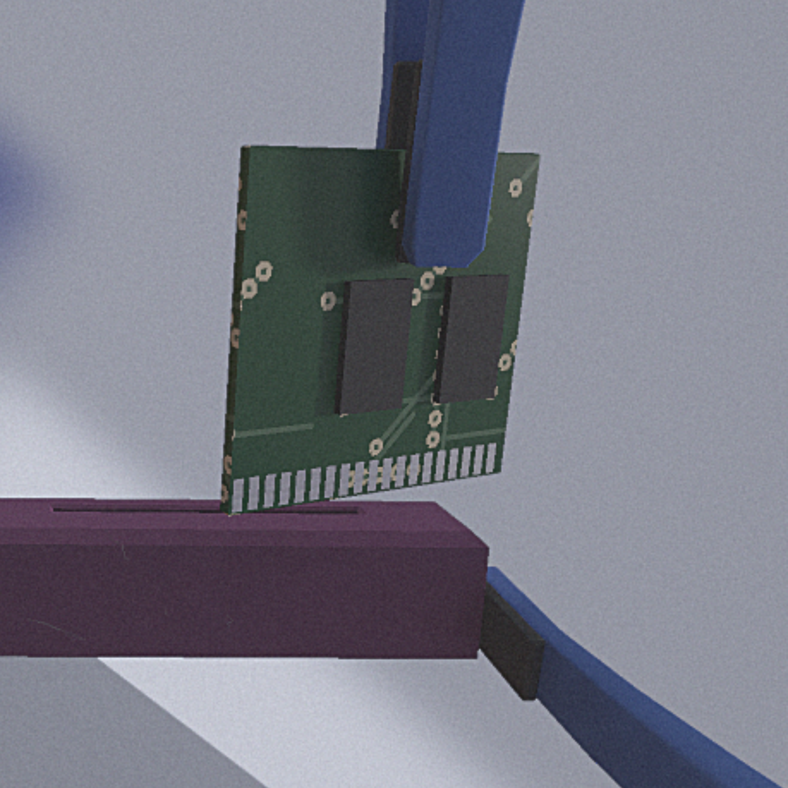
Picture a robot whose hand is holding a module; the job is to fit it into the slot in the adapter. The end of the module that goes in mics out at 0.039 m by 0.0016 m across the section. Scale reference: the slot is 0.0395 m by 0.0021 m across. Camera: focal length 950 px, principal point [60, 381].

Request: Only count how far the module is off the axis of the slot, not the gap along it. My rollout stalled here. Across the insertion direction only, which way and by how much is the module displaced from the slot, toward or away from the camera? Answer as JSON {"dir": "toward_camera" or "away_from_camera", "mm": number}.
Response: {"dir": "toward_camera", "mm": 9}

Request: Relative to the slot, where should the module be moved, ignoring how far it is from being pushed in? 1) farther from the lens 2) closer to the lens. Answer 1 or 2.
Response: 1

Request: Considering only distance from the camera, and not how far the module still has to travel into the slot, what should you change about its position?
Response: Move it farther from the camera

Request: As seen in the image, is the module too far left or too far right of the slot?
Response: Too far right

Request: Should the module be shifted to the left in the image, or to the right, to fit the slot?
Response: It should be shifted to the left.

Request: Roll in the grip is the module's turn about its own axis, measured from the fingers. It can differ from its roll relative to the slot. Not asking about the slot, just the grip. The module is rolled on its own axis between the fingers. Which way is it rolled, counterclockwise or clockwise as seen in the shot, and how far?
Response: Counterclockwise, 23.1°

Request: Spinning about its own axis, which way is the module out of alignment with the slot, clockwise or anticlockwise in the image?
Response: It's out anticlockwise.
